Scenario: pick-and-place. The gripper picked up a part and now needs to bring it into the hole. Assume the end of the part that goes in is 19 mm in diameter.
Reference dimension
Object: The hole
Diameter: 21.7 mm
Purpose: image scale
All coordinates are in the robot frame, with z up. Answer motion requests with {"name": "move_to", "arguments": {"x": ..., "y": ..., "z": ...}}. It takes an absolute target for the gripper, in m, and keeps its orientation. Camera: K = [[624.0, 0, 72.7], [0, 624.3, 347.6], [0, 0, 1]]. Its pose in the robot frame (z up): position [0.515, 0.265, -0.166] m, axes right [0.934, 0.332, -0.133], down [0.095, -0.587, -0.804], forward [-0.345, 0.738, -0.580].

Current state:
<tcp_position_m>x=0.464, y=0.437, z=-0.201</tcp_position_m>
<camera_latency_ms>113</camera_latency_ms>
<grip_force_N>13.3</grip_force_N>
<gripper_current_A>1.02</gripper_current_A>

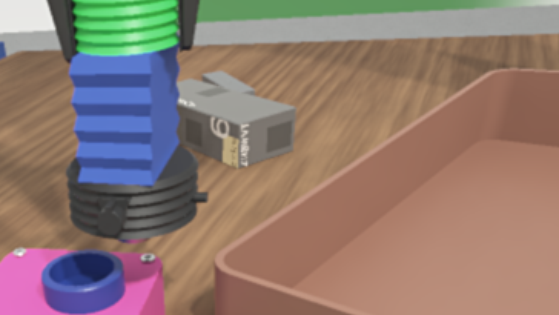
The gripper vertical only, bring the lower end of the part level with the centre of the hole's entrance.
{"name": "move_to", "arguments": {"x": 0.464, "y": 0.437, "z": -0.211}}
